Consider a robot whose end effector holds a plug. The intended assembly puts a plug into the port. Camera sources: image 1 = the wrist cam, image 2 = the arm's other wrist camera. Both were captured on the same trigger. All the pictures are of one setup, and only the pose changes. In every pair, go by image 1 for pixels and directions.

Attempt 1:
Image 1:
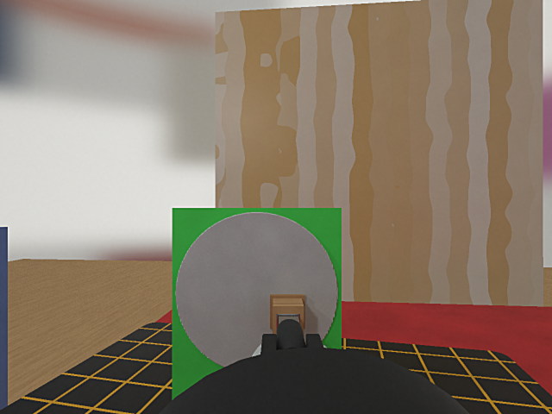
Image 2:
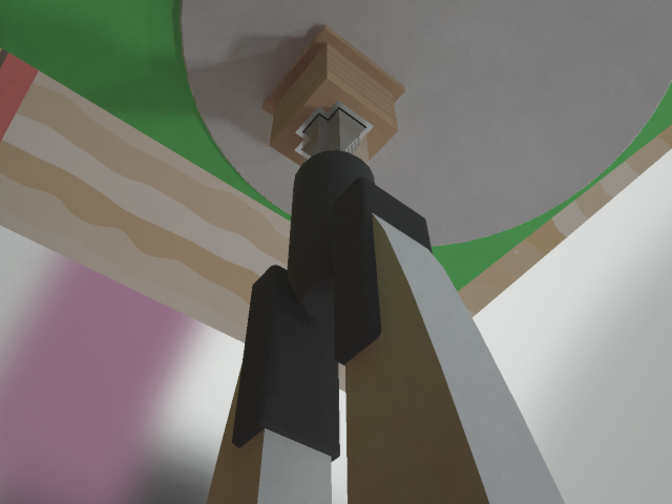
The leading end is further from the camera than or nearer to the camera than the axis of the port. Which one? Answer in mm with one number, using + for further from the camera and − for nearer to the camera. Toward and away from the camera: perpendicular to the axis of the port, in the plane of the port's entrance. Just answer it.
0
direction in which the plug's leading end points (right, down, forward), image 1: [0.00, 0.00, 1.00]

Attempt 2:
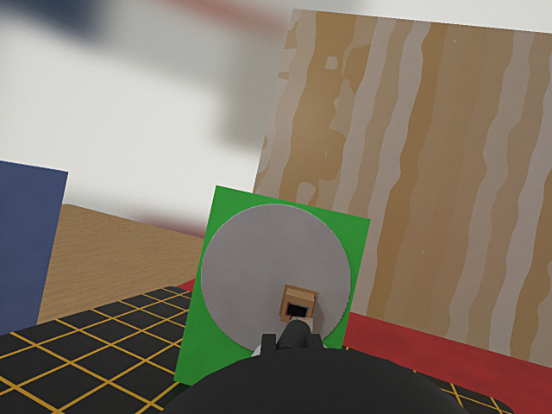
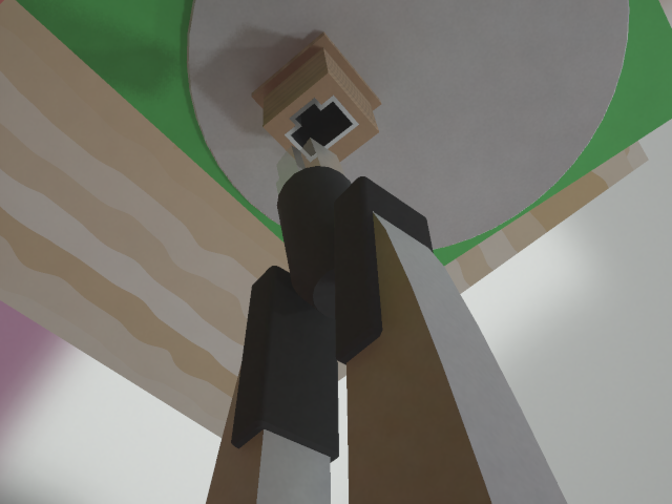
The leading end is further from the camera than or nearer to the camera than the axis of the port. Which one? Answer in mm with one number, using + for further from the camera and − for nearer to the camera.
+2
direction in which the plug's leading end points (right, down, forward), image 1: [0.23, 0.01, 0.97]
